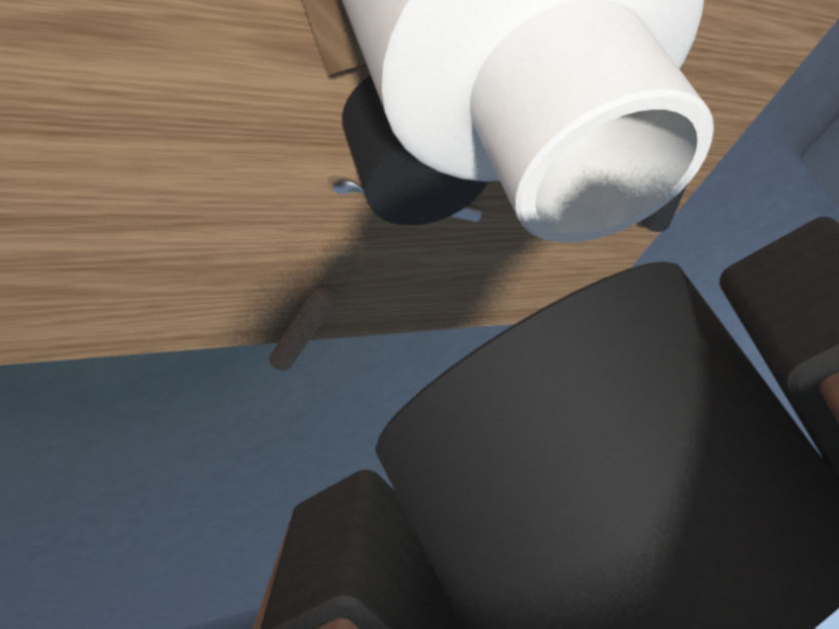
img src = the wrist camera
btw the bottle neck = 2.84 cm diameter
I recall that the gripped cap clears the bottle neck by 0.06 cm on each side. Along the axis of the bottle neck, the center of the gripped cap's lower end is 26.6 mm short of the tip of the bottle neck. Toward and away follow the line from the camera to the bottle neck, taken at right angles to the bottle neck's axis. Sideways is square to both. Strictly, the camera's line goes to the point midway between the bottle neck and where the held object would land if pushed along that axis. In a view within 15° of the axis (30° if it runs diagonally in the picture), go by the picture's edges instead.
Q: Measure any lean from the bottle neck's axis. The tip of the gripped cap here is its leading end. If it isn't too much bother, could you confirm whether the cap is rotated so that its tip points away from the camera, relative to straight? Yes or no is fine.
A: No
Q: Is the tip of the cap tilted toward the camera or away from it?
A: toward
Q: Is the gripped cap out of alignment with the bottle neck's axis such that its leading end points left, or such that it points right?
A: left
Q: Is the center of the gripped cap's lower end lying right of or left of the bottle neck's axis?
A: left
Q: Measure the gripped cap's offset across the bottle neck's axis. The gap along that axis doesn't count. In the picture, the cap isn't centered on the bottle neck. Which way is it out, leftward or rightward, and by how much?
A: Leftward, 18.1 mm
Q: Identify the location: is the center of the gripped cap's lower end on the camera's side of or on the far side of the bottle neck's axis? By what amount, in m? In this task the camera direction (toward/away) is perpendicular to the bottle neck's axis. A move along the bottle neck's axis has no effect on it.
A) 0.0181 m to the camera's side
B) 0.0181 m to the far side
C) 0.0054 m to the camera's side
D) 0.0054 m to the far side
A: A
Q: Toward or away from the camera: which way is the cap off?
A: Toward the camera
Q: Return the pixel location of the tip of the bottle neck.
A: (616, 176)
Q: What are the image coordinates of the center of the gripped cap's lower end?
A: (530, 364)
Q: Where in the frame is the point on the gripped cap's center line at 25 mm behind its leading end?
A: (685, 615)
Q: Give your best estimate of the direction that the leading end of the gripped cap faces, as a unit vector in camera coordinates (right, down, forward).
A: [-0.49, -0.80, 0.35]
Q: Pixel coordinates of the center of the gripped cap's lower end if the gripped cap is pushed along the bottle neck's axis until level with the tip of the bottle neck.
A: (447, 168)
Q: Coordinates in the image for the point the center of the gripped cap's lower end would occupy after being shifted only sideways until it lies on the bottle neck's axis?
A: (717, 344)
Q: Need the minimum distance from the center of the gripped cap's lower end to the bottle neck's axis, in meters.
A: 0.0255 m
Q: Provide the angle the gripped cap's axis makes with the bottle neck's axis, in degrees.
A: 15 degrees
